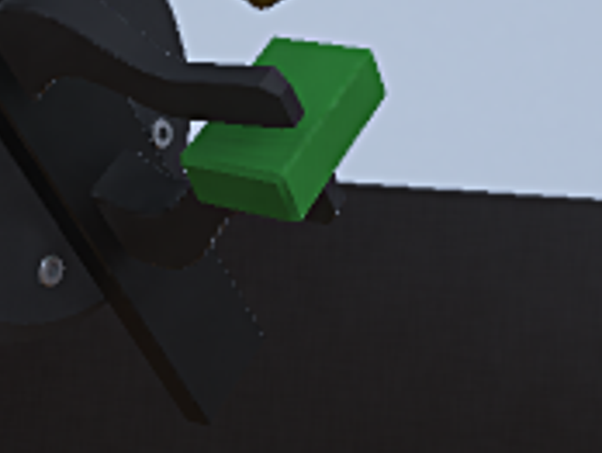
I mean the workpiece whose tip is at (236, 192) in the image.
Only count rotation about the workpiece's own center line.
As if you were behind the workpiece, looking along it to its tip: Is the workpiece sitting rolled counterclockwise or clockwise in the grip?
Counterclockwise

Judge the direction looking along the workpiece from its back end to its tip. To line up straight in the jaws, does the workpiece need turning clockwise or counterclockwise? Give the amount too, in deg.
Clockwise, 5 degrees

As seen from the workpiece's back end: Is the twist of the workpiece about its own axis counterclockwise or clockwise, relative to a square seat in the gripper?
Counterclockwise
